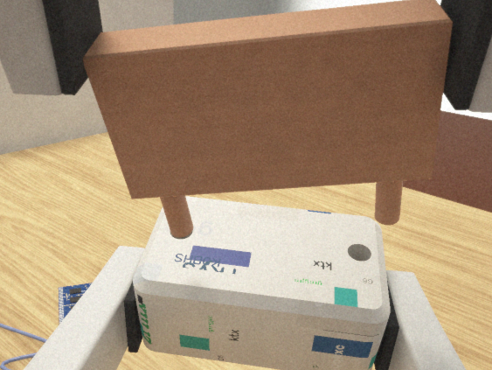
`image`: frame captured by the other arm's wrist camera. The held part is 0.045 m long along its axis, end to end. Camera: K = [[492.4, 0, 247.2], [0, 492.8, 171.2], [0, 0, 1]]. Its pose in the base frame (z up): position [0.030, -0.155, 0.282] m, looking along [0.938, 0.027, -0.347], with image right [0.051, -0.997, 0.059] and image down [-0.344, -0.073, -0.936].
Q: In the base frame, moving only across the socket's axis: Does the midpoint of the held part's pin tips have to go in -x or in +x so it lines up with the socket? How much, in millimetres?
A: +x, 8 mm

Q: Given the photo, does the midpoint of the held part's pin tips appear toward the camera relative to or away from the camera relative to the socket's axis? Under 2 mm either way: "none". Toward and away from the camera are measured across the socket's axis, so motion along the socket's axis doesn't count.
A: Toward

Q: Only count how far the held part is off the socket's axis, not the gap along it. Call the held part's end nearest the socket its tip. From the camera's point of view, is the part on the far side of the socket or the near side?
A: The near side

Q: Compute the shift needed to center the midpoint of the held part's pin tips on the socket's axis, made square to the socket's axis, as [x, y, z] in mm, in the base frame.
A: [8.1, 2.5, 2.5]

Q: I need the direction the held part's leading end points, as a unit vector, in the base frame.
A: [0.31, -0.16, -0.94]

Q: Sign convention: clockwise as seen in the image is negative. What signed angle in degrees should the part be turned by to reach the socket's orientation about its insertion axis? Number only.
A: -6

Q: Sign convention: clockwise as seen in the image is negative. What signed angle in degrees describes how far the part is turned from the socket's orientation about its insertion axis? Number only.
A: 6

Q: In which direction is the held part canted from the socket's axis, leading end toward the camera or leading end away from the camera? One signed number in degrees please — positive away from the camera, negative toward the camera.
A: 1

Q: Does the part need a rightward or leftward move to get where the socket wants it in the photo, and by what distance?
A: Leftward, 3 mm

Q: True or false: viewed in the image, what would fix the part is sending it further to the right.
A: False
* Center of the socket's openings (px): (268, 241)
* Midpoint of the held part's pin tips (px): (282, 224)
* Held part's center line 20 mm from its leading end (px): (274, 151)
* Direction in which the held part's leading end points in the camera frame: [0.12, 0.78, 0.61]
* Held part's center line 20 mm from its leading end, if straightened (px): (289, 150)
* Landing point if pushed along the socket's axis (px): (278, 268)
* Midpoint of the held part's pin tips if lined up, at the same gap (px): (272, 199)
